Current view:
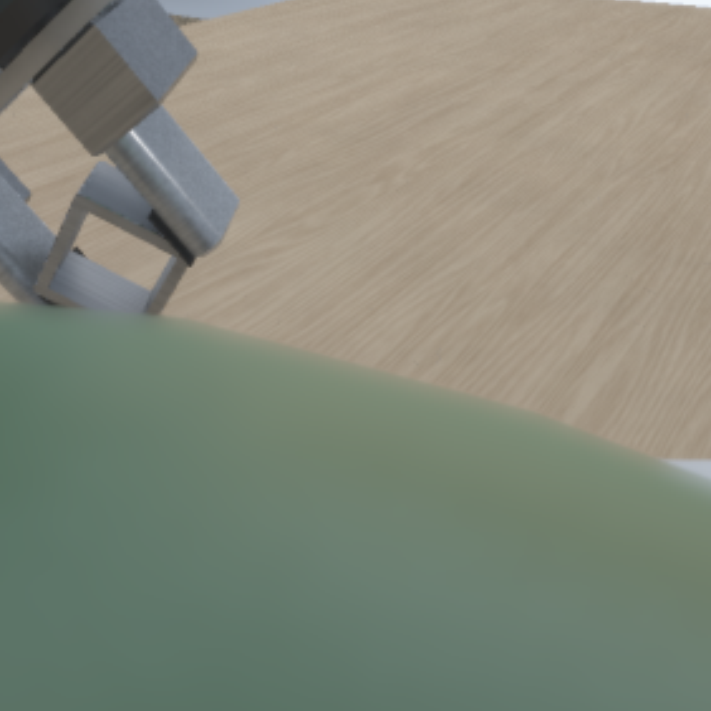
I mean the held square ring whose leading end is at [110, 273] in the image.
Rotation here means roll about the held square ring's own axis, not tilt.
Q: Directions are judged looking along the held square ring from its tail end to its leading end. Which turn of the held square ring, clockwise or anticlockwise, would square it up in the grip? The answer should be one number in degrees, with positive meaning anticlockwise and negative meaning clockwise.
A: +23

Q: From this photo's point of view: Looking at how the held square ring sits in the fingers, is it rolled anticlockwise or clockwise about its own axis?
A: anticlockwise

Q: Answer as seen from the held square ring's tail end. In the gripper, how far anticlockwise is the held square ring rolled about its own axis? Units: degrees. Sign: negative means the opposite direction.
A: -23

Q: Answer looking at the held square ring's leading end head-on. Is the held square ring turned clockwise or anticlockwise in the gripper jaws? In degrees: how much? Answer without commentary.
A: 23 degrees anticlockwise
